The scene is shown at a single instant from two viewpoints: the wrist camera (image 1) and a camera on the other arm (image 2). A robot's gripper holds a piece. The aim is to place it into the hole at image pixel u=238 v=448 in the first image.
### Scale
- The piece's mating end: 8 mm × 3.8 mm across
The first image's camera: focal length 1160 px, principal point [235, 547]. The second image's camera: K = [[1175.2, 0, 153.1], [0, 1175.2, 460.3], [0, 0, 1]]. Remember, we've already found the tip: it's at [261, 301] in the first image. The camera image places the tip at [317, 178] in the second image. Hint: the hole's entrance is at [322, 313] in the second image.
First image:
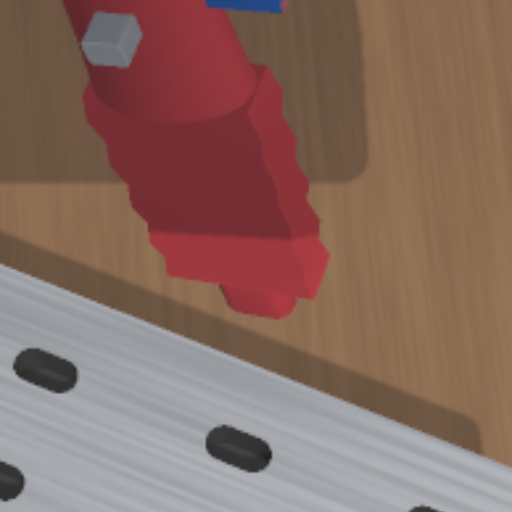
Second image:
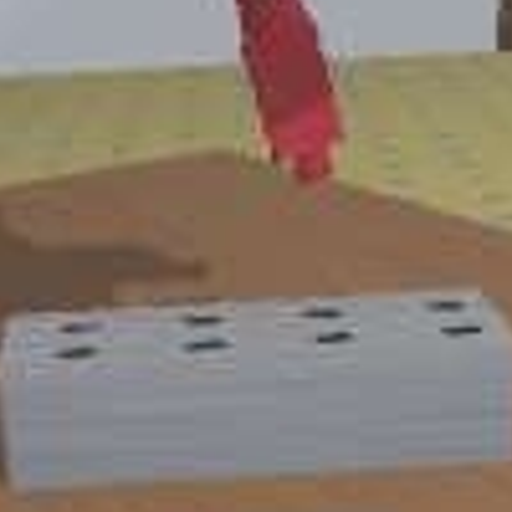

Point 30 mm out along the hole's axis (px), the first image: [240, 352]
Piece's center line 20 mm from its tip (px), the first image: [214, 183]
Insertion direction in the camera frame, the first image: [-0.01, 0.26, 0.96]
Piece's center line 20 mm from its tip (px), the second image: [293, 92]
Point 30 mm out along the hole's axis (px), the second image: [323, 184]
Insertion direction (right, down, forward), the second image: [0.06, 0.90, 0.44]
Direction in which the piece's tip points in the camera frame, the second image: [0.32, 0.85, 0.42]
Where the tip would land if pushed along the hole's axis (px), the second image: [317, 304]
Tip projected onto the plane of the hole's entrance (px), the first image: [255, 405]

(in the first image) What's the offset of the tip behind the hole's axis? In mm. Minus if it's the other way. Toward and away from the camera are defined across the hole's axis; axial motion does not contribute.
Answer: 6.2

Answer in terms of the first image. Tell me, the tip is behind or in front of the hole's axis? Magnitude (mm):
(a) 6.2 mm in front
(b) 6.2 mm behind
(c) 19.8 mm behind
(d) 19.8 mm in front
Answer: b

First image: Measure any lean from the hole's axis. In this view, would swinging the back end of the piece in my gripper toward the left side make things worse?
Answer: Yes

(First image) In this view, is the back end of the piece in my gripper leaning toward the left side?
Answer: Yes

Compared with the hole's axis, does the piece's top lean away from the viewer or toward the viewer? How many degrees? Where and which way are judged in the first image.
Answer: Away, 6°

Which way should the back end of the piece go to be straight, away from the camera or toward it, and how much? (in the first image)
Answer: Toward the camera, 6 degrees.
